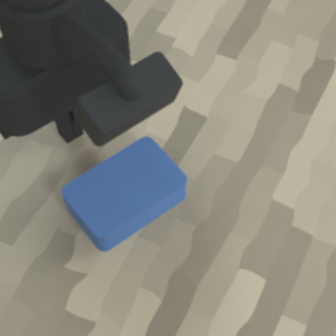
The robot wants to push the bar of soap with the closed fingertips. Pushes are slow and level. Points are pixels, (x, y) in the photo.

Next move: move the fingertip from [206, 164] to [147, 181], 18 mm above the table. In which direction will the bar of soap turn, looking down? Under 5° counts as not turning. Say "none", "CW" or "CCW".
none
